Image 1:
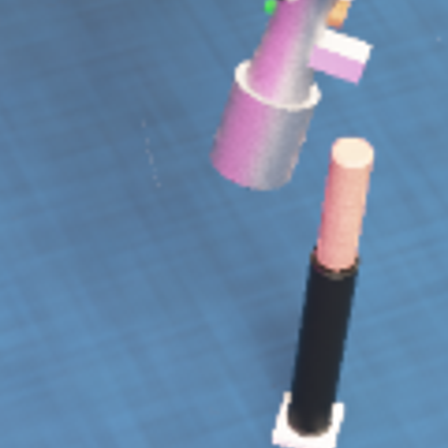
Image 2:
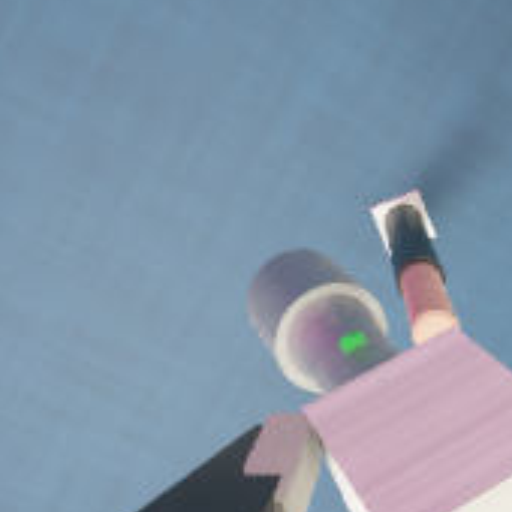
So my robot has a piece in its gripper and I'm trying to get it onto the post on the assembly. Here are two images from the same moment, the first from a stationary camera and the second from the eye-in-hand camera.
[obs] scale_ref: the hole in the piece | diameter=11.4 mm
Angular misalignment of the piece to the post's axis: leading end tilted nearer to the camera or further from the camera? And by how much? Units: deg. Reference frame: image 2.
nearer, 3.3 deg
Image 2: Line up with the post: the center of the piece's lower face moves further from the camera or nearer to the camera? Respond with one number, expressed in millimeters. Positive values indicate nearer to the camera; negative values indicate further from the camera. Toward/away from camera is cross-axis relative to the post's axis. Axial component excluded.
-14.3
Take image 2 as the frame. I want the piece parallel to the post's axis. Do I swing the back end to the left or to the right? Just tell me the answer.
left
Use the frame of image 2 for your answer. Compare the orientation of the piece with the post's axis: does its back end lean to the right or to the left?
right
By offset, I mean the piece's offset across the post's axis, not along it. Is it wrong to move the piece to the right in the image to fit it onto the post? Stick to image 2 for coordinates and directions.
No
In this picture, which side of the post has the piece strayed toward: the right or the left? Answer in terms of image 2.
It has strayed toward the left.
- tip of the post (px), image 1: (352, 149)
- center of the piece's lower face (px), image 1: (250, 165)
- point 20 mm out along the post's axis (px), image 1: (361, 94)
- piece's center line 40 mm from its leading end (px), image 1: (297, 26)
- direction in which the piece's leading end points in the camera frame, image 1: [-0.29, 0.76, 0.58]
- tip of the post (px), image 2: (436, 334)
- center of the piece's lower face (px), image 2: (297, 297)
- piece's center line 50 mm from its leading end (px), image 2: (385, 399)
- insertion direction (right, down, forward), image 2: [-0.12, -0.23, 0.97]
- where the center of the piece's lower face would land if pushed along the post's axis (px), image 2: (300, 282)
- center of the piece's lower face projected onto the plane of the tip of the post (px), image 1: (246, 194)
